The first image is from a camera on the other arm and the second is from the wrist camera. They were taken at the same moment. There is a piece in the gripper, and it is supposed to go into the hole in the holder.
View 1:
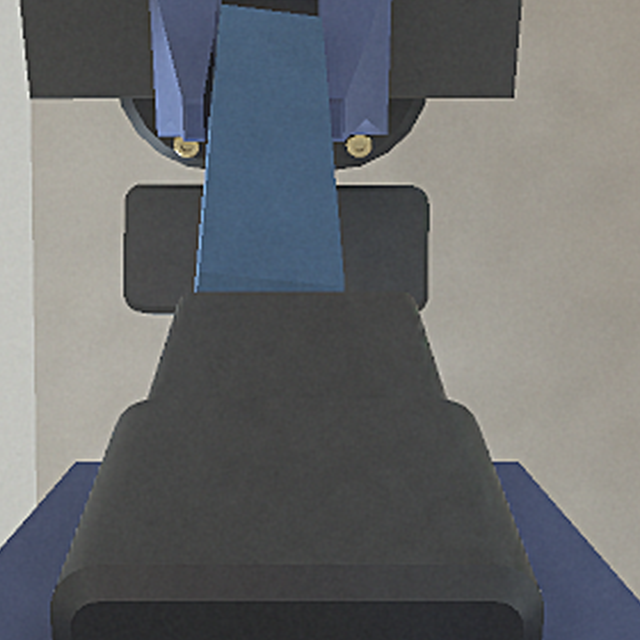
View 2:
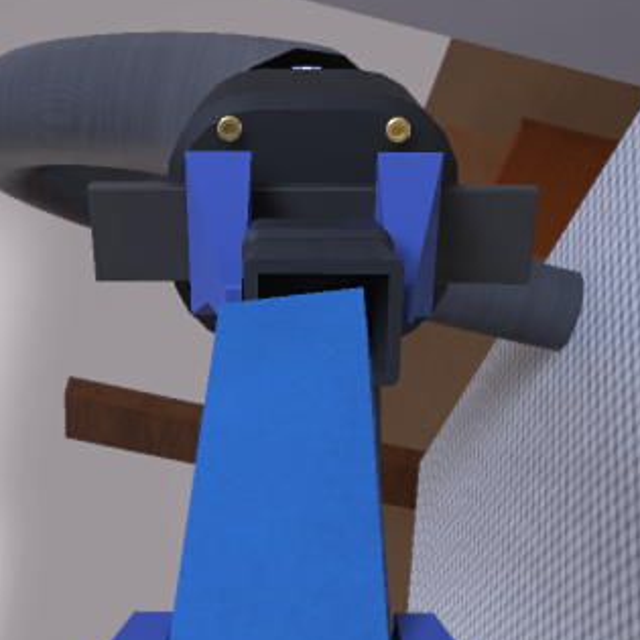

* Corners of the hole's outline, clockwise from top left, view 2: (257,273), (389,274), (385,372), (258,371)
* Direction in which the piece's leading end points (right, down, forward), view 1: [0.02, 0.62, -0.78]

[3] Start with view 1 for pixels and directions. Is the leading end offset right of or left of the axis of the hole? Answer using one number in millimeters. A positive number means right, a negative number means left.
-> -3.6
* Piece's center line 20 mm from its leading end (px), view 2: (294,442)

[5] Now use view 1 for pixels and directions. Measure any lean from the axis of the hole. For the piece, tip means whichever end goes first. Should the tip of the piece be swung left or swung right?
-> It should be swung left.

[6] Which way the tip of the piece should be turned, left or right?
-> It should be turned to the left.
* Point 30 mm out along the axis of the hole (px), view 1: (297,288)

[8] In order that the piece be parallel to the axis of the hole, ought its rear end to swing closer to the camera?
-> No

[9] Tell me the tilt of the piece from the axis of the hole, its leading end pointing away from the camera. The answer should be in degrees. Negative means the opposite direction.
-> 20
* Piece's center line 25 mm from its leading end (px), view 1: (266,203)

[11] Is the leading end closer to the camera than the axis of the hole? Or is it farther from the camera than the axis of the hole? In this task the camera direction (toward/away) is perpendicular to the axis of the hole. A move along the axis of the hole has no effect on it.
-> Farther
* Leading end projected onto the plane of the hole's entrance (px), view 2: (296,308)
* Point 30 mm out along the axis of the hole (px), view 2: (330,370)
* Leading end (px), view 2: (297,341)
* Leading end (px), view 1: (265,321)
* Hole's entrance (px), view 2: (322,323)
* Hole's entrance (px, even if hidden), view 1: (297,381)

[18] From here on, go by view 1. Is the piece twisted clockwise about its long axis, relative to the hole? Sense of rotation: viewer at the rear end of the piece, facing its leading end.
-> No

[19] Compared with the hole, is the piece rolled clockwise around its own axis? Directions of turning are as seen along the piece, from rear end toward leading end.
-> No
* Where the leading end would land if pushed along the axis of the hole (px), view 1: (258,401)

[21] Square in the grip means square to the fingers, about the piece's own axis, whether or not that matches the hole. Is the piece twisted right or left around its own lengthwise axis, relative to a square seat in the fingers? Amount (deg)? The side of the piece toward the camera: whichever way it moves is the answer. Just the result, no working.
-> 8° right
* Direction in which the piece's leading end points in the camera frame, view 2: [0.02, -0.64, 0.77]

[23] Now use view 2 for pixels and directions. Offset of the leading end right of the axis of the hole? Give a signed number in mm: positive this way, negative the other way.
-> -3.7
